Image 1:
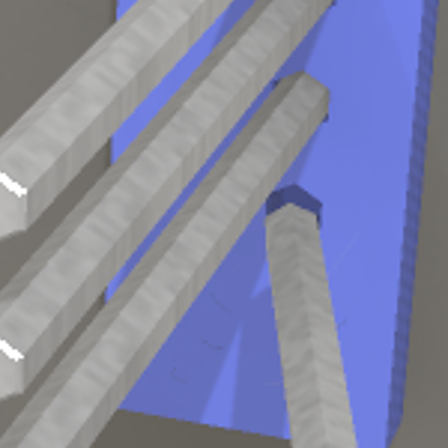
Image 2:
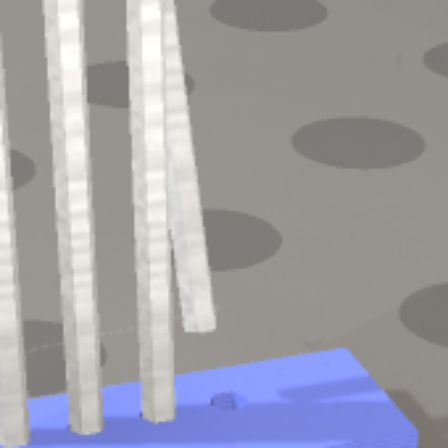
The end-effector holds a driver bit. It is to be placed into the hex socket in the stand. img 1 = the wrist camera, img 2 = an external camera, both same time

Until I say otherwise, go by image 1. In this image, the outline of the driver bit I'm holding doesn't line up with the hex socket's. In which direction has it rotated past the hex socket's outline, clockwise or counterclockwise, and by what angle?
Counterclockwise, 6.0°.

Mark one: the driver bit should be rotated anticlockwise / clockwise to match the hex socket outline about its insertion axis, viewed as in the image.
clockwise

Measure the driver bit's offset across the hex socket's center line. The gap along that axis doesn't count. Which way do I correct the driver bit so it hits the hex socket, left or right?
left

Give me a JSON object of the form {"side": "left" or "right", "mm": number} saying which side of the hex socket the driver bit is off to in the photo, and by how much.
{"side": "right", "mm": 1.9}

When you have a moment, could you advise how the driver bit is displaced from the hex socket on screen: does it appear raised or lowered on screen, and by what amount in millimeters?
Raised, 2.5 mm

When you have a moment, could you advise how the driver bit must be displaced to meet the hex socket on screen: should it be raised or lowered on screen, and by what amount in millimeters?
Lowered, 2.5 mm

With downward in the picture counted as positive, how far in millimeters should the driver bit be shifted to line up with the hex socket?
+2.5 mm

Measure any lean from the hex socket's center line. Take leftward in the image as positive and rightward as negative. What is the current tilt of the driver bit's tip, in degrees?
17.9°

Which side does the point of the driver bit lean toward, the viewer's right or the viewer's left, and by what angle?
The viewer's left, 17.9°
